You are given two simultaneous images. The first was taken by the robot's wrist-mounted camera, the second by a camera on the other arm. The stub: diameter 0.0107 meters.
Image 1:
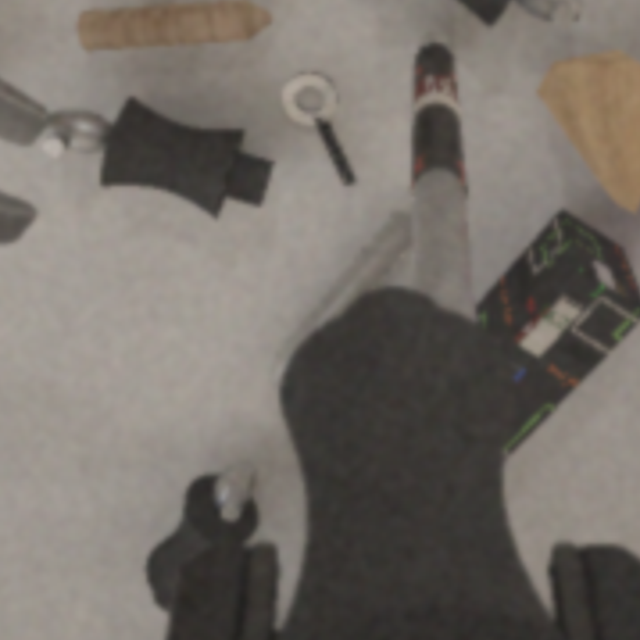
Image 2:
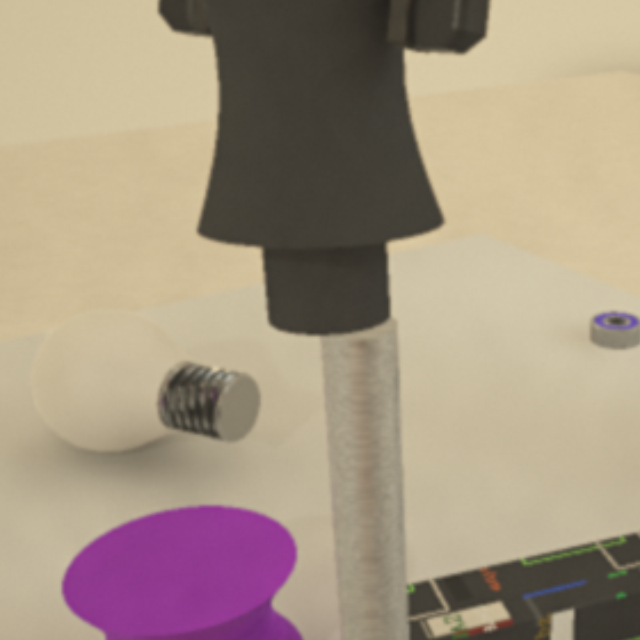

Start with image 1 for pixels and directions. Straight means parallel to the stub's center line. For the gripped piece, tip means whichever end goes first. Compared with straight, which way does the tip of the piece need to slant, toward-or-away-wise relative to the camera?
Away from the camera
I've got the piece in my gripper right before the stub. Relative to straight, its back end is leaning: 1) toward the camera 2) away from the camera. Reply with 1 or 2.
2
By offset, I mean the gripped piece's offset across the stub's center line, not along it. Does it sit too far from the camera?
No.
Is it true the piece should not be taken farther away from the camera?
No
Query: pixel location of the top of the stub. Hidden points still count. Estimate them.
(445, 377)
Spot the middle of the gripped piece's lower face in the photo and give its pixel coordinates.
(392, 328)
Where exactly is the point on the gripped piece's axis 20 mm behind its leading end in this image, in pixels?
(401, 449)
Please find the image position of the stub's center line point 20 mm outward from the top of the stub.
(449, 485)
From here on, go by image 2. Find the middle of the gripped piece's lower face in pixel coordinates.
(330, 319)
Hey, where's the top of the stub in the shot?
(358, 324)
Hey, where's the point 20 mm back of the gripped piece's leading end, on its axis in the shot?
(318, 155)
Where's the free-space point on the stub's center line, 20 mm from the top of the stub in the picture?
(351, 184)
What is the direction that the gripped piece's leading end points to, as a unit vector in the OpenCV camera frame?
[0.00, 0.95, 0.31]
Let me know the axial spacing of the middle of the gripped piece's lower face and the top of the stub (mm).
7.1
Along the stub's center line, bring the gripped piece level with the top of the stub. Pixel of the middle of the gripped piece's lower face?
(333, 371)
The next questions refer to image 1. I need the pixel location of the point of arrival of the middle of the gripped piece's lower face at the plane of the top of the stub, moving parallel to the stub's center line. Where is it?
(393, 297)
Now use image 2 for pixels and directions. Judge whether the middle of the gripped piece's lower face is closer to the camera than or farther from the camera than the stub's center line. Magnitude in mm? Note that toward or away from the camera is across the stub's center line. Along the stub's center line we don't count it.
15.3 mm closer
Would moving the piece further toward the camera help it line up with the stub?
No
